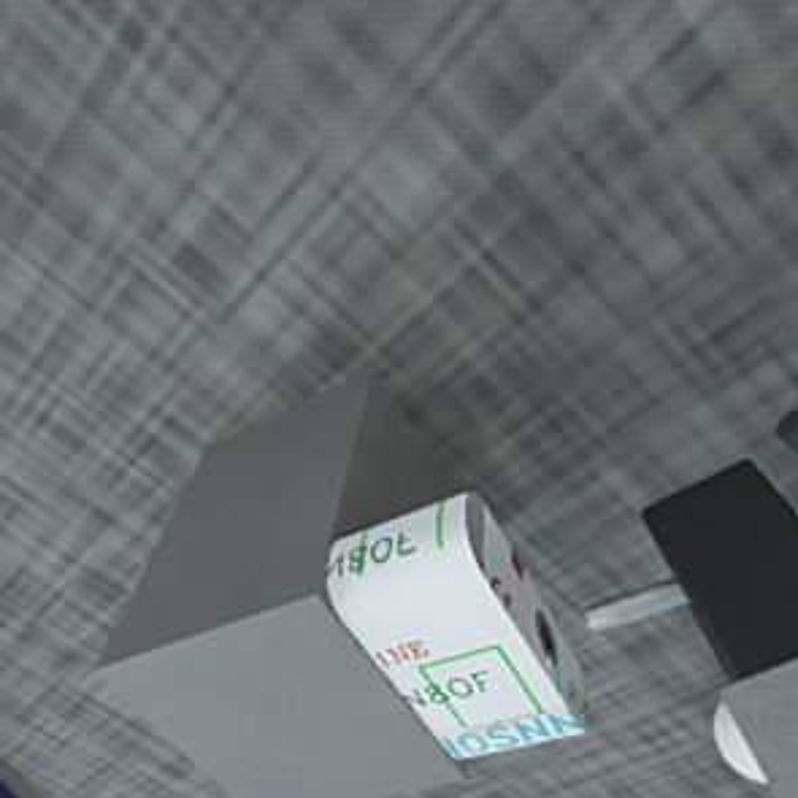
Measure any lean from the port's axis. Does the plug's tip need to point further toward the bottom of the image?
No
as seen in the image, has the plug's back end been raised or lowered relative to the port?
it's been raised.
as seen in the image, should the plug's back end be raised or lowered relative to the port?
it should be lowered.
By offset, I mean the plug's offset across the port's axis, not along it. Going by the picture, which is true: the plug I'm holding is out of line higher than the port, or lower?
higher
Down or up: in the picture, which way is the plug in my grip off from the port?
up
